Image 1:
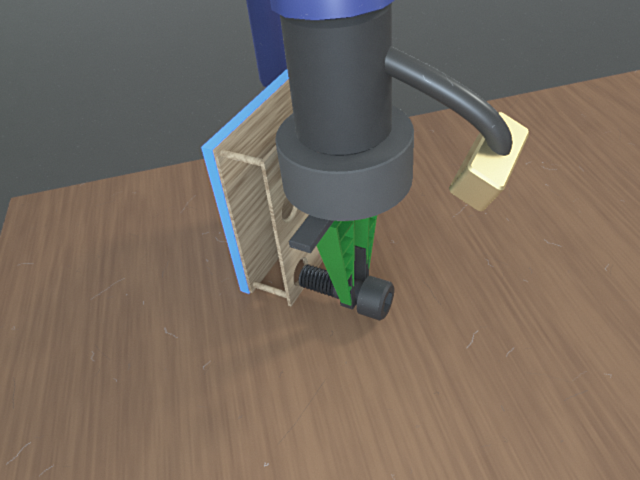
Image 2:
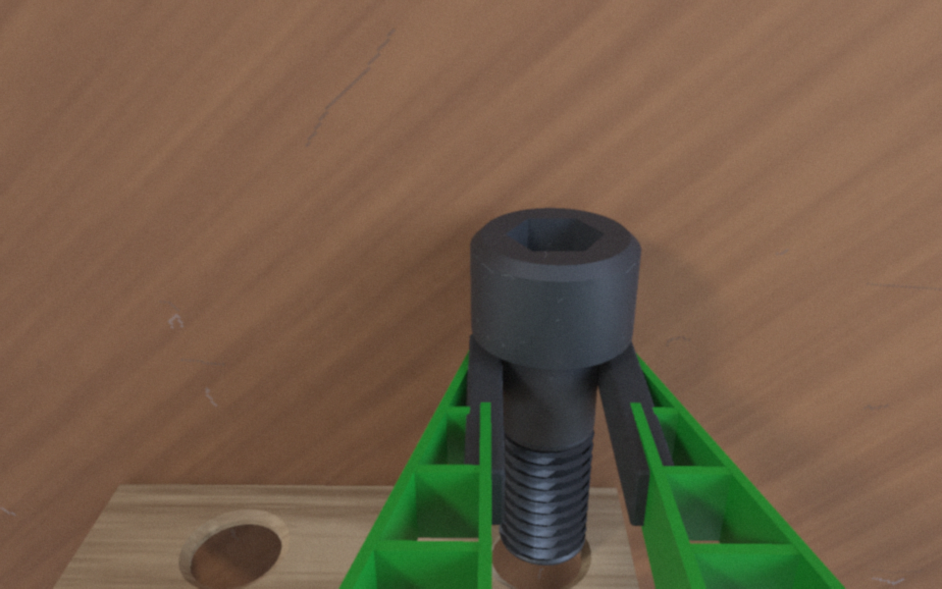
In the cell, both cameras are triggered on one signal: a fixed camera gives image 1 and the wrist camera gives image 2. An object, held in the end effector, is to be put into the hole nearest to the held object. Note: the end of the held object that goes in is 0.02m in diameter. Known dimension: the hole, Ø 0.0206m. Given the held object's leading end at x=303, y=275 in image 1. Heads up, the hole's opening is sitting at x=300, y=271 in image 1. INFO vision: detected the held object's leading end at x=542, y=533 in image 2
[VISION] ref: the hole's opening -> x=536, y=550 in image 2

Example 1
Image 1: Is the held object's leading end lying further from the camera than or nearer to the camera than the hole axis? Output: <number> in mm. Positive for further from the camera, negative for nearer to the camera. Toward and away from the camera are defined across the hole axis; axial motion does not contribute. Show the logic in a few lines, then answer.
Image 1: tip at x=303, y=275, hole at x=300, y=271
Image 2: tip at x=542, y=533, hole at x=536, y=550
Let g be the gap along the axis, d the offset away from image 1's camera, and s the offset downward in image 1
s ≈ 2.0 mm
In image 1 it looks 3.4 mm out along the axis: 0.92 g + 0.4 d = 3.4
In image 2 it looks 1.1 mm across the axis (right is positive): -0.69 d + 0.73 s = 1.1
Solving: g = 3.5 mm, d = 0.5 mm
=> 0.5
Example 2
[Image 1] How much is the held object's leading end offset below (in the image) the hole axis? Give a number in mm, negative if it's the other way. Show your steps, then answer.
Tip at x=303, y=275, hole at x=300, y=271
Gap along the axis ≈ 3.5 mm
Pushed straight in, it lands at x=300, y=274
Its miss has a component of 2.5 px toward the bottom of the picture
Scale that way ≈ 1.23 px/mm
Offset = 2.5 / 1.23 = 2.0 mm
=> 2.0
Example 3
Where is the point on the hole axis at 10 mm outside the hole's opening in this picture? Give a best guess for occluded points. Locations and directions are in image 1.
x=311, y=275
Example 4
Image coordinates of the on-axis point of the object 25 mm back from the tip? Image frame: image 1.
x=331, y=284
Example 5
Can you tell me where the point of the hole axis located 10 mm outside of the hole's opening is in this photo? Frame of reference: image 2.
x=537, y=517
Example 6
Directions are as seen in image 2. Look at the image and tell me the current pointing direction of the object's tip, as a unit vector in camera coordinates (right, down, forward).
[0.01, 0.89, 0.45]
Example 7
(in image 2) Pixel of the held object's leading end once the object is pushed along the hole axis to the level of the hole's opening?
x=541, y=545
